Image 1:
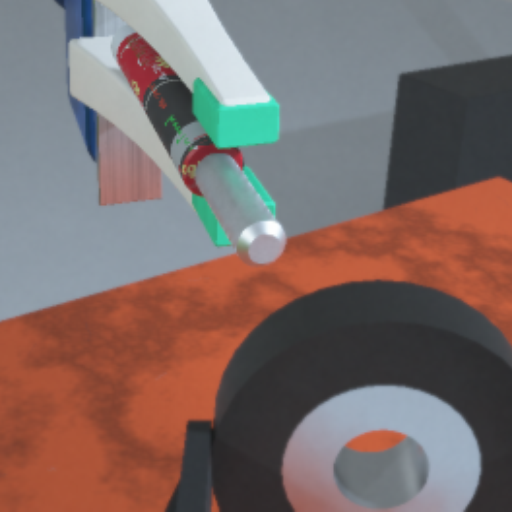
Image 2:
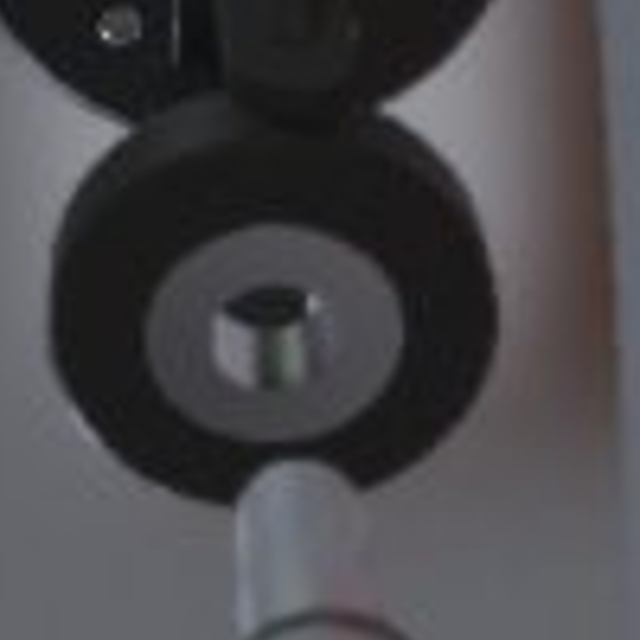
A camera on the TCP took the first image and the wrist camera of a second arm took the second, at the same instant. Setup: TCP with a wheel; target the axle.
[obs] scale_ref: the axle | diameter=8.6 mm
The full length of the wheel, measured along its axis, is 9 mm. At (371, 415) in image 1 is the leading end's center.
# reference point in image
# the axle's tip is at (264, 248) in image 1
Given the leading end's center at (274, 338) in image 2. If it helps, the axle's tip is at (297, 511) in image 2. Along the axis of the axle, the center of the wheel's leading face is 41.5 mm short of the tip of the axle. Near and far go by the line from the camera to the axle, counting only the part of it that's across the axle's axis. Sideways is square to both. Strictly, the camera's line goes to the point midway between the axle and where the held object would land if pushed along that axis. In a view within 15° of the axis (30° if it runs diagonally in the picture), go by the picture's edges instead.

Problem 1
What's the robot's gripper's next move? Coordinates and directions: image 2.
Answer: Swing the wheel's back end 18° further from the camera, pivoting on its leading end. Then guide it straight on.
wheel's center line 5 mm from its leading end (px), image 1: (376, 443)
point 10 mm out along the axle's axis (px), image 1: (285, 280)
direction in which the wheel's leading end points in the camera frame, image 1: [0.00, -0.29, 0.96]
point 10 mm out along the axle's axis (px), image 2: (291, 462)
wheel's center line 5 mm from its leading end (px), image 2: (271, 306)
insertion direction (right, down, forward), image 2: [-0.02, 0.33, -0.94]
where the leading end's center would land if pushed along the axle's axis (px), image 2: (298, 511)
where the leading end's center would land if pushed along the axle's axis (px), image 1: (264, 248)
